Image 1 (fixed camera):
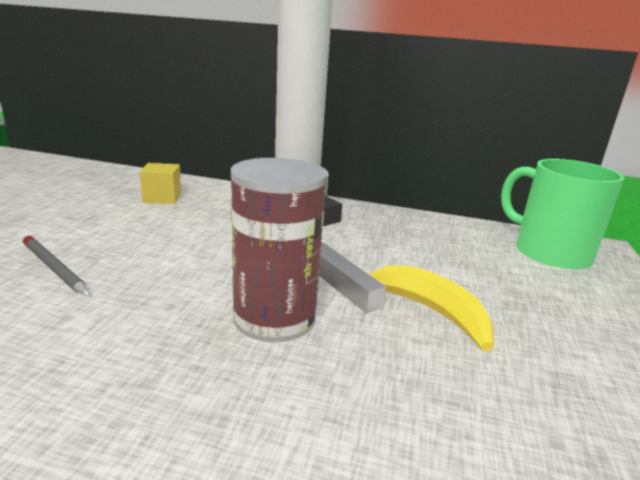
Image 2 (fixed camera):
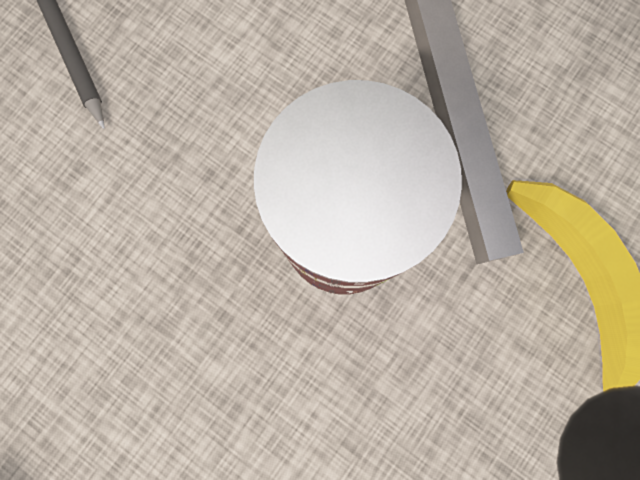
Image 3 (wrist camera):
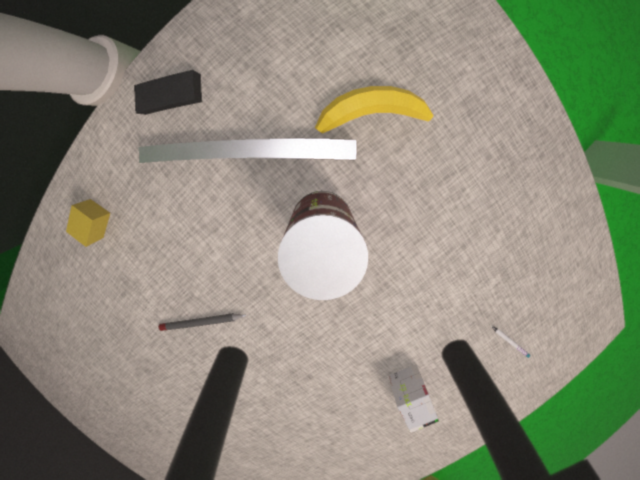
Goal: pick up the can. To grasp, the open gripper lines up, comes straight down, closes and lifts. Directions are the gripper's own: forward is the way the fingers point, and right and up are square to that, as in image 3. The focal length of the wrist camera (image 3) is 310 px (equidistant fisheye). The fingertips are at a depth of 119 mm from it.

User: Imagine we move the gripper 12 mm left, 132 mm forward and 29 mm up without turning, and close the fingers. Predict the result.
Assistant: It slips out as the fingers close.

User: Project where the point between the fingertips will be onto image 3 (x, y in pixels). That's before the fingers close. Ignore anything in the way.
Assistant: [318, 215]

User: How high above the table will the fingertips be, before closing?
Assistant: 100 mm

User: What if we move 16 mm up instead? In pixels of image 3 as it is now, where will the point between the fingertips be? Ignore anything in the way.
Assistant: [348, 326]

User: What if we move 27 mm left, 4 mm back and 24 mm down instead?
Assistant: [285, 405]

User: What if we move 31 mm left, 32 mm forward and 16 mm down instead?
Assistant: [282, 343]

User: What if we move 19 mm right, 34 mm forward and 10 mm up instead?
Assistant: [380, 296]

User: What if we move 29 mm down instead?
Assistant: [344, 405]

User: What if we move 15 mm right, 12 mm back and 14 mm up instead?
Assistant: [391, 346]

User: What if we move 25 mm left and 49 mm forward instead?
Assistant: [293, 302]

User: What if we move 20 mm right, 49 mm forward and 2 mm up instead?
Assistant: [376, 296]
